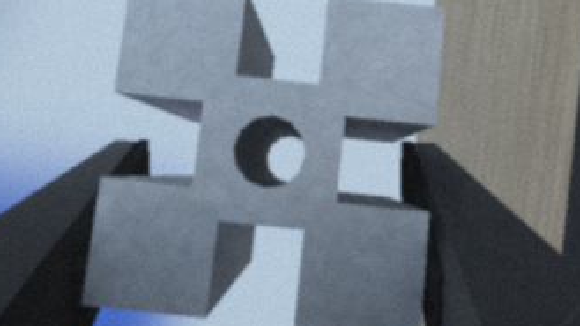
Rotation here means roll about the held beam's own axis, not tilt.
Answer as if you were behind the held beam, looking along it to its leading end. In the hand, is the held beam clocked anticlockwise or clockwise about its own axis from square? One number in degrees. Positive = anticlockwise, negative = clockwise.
-6

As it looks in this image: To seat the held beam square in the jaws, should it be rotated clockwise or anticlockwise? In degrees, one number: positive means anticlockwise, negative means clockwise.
+6

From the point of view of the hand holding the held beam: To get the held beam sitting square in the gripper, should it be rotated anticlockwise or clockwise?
anticlockwise

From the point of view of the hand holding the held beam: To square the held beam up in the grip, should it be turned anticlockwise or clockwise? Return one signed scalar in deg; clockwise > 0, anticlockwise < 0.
-6
